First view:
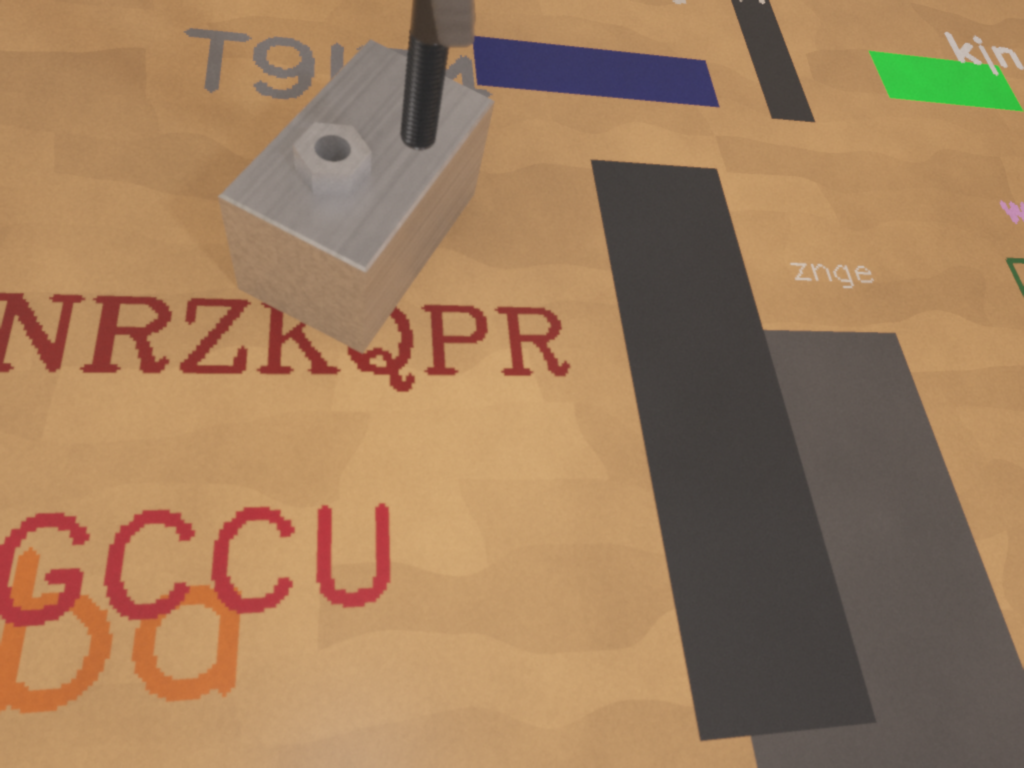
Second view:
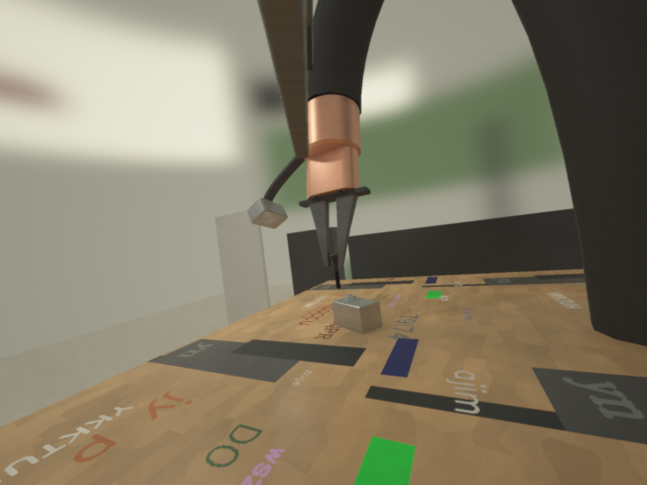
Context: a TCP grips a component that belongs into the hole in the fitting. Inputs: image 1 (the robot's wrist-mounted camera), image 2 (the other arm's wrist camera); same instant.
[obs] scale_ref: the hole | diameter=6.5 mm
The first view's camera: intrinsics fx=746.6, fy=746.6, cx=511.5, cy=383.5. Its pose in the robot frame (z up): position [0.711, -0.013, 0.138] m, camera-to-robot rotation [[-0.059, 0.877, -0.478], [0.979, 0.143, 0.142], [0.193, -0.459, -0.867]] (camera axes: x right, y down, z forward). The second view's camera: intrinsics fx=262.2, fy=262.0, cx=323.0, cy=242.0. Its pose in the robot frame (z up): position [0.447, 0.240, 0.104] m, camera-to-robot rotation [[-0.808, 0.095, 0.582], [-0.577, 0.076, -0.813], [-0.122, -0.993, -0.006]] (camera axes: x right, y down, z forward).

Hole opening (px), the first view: [332, 148]
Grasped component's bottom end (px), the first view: [417, 137]
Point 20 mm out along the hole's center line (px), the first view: [330, 54]
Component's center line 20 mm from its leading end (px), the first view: [430, 35]
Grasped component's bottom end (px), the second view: [338, 288]
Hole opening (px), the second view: [349, 295]
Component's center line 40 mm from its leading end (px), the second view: [334, 254]
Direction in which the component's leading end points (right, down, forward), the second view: [0.14, 0.99, 0.00]
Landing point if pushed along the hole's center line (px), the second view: [339, 298]
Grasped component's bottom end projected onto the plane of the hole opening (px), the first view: [412, 184]
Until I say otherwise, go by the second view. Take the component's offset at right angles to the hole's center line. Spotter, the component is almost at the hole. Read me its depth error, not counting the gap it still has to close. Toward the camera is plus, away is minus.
+10.0 mm
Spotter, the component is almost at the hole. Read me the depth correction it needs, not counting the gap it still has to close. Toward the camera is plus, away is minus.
-10.0 mm
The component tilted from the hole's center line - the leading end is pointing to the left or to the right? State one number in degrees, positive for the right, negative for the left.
1
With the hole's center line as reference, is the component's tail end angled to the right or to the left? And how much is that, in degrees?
Left, 1°
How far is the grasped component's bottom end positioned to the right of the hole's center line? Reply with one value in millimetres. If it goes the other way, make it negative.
-12.3
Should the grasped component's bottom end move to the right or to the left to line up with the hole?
Right
